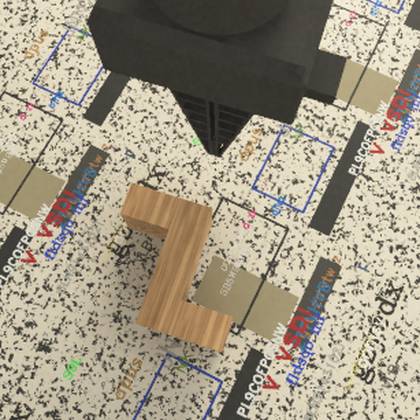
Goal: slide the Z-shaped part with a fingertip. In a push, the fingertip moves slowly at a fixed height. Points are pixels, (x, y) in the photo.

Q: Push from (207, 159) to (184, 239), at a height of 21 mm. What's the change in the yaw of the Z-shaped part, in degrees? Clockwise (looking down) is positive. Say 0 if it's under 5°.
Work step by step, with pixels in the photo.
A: In the photo, it goes mostly down.
The center of mass is at (177, 269).
The push's line passes through the center of mass.
Pushing down, through the center of mass, slides it with almost no turn.
Answer: 0
